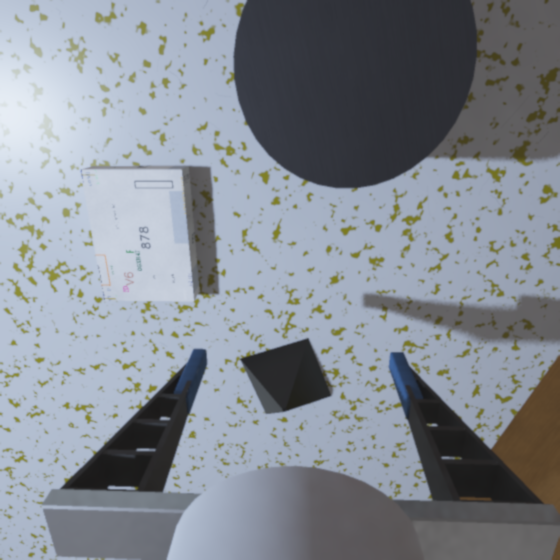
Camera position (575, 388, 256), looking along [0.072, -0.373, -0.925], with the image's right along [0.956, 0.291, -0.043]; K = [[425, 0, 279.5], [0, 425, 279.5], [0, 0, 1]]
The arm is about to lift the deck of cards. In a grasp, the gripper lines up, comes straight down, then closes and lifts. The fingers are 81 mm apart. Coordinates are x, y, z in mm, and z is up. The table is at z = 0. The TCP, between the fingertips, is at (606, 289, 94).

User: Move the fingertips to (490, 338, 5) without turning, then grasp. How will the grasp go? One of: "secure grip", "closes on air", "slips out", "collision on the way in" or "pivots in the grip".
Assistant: closes on air
